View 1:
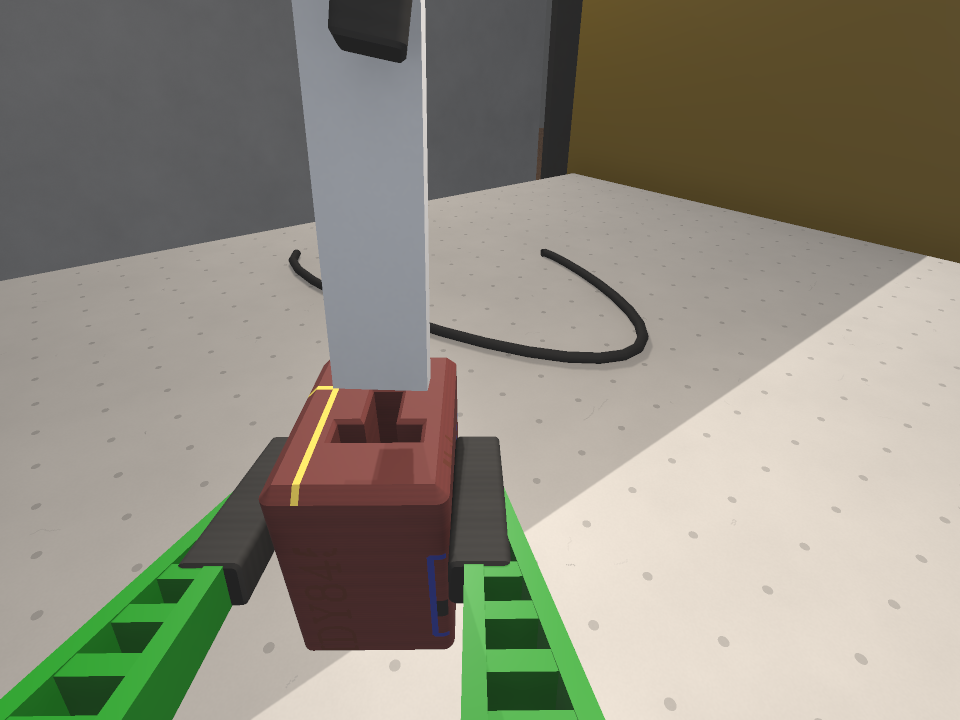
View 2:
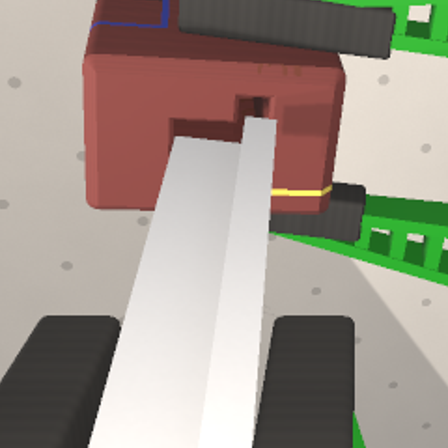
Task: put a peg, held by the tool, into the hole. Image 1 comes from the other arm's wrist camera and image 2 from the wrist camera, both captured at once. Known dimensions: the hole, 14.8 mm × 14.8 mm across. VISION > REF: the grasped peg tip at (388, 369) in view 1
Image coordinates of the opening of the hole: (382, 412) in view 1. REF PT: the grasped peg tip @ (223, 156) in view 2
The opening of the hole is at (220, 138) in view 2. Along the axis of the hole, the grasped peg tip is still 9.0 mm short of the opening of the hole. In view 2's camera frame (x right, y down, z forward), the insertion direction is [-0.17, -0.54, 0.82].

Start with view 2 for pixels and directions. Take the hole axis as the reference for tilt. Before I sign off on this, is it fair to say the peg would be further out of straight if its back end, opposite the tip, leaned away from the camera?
No
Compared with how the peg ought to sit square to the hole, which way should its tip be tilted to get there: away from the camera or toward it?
Toward it
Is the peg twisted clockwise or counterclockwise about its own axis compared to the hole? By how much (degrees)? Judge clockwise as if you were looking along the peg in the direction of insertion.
clockwise, 1 deg
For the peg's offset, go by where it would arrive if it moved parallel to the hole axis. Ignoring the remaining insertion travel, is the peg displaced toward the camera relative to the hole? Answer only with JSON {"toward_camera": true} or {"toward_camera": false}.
{"toward_camera": true}
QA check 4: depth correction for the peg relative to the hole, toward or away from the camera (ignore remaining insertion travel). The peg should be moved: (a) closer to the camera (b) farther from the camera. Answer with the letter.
b
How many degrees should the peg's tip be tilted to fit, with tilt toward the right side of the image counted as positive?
-7°
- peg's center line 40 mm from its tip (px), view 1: (374, 98)
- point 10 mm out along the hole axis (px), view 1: (376, 364)
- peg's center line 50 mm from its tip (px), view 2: (182, 391)
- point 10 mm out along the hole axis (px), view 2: (222, 171)
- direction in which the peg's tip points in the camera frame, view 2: [-0.06, -0.51, 0.86]
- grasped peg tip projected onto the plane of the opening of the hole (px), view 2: (221, 127)
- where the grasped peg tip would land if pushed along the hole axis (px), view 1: (393, 412)
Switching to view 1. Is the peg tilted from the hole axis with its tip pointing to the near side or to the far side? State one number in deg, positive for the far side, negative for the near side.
-6
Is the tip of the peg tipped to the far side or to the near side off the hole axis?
near side
